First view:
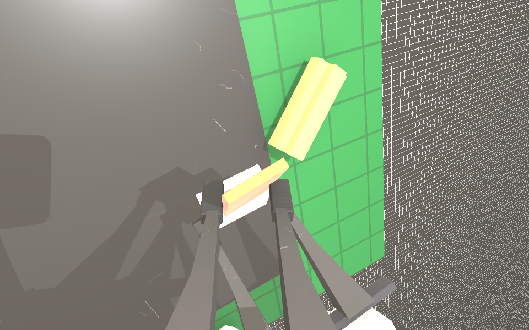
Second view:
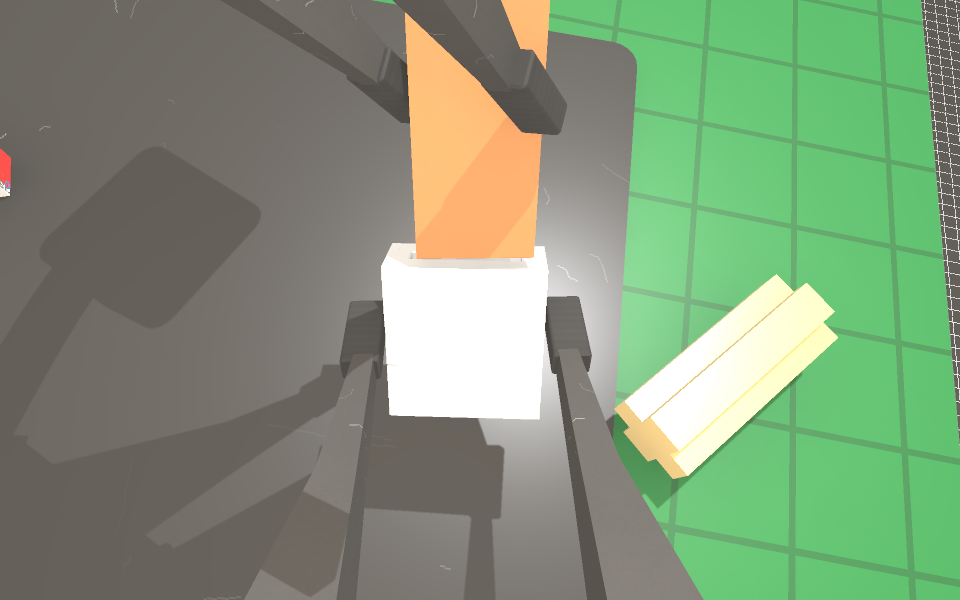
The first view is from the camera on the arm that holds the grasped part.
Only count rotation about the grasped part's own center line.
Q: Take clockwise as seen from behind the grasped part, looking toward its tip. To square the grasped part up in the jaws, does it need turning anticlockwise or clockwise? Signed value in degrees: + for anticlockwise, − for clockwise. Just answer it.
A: -31

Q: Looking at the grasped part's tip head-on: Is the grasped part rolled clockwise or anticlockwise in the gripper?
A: Clockwise

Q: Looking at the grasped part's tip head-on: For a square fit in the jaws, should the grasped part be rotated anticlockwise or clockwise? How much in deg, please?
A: Anticlockwise, 31 degrees
